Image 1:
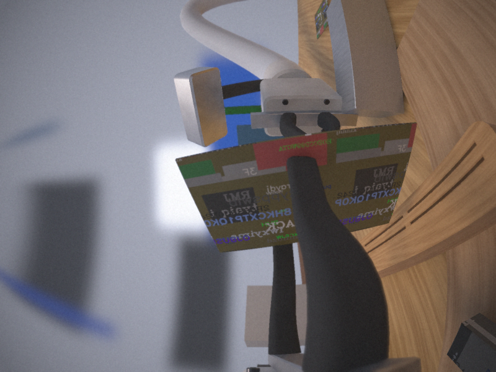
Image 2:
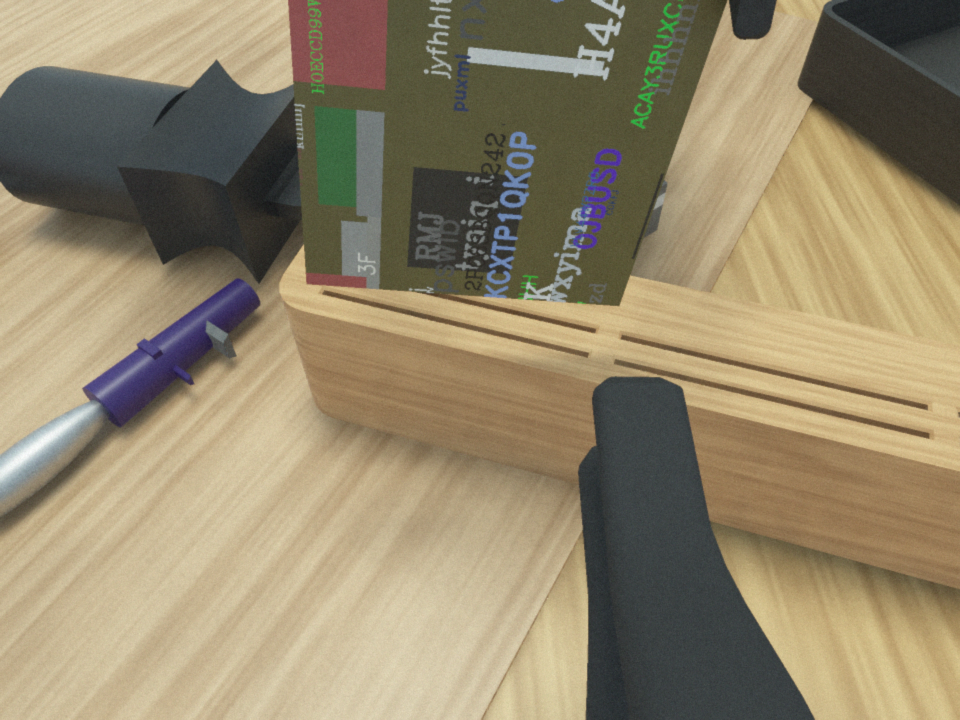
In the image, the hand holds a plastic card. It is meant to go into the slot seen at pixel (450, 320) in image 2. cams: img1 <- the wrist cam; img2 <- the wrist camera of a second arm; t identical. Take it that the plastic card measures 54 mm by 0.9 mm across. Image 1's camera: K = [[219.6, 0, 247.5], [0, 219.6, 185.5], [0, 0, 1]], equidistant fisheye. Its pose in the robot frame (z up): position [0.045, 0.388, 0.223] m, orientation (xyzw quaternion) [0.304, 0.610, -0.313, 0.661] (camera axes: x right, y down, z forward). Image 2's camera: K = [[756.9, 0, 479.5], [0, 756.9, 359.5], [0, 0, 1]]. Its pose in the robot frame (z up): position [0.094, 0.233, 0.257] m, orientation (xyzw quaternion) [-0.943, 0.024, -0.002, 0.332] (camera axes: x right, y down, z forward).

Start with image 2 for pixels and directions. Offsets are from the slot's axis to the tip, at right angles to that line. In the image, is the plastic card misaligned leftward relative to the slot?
No

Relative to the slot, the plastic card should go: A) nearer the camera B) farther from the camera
B

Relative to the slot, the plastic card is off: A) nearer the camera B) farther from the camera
A

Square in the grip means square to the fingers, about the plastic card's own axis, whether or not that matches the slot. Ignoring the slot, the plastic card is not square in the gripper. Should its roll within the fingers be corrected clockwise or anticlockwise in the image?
Clockwise

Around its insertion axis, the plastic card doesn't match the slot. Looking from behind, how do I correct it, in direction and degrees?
Clockwise by 19.3°

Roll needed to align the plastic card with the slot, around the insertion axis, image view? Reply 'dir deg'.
cw 19.3

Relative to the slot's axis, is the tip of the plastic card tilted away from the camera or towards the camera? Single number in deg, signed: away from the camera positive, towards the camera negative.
-3.2

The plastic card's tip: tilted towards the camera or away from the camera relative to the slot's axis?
Towards
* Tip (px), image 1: [403, 180]
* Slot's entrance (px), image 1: [437, 184]
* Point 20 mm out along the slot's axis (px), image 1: [403, 185]
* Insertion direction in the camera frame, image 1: [1.00, -0.02, -0.07]
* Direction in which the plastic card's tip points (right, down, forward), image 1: [0.98, -0.16, -0.11]
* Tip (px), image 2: [466, 294]
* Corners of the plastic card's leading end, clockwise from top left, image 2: [315, 282], [610, 303], [611, 306], [314, 285]
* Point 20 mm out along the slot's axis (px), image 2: [445, 243]
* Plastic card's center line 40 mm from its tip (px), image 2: [498, 75]
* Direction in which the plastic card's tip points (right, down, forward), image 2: [-0.12, 0.67, 0.73]
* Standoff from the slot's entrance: 14.5 mm
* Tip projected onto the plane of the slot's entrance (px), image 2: [468, 348]
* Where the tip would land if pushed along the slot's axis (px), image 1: [426, 180]

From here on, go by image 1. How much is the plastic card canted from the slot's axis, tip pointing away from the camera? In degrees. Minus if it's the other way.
-2.3

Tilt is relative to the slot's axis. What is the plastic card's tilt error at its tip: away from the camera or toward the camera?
The tip is off by 2.3° toward the camera.
